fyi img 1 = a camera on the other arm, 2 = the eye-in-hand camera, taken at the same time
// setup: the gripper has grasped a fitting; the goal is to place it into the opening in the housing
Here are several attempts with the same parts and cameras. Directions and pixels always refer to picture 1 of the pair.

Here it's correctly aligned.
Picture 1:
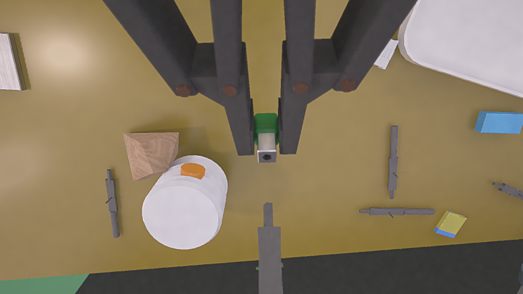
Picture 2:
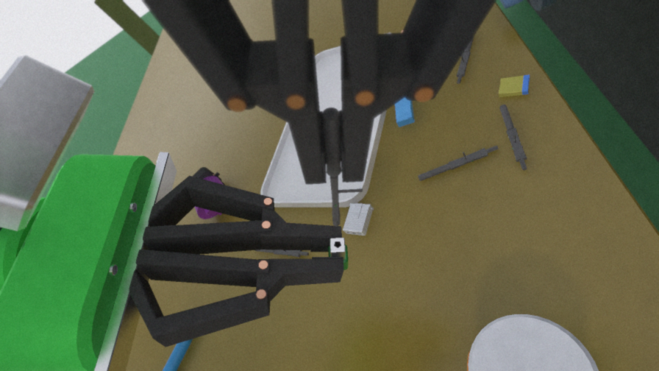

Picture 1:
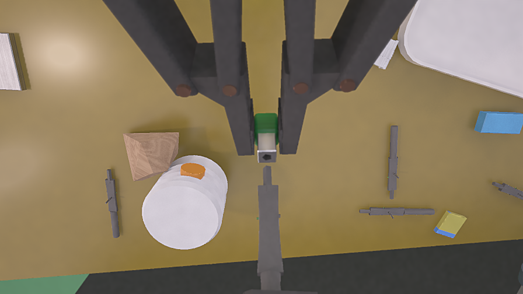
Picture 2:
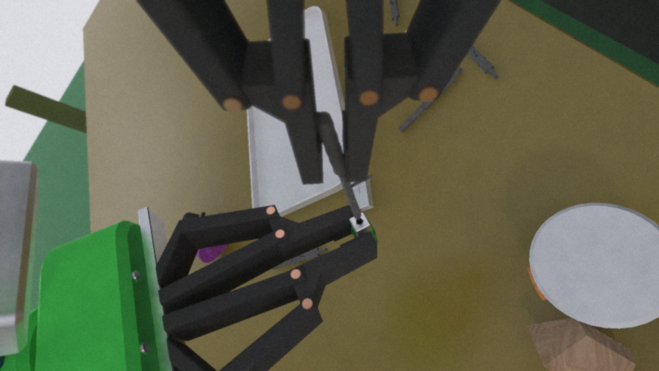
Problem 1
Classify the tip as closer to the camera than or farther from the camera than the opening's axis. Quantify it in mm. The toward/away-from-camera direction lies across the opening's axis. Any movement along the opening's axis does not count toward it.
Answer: 0.0 mm
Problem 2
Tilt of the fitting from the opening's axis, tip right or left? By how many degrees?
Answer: 0.0 degrees
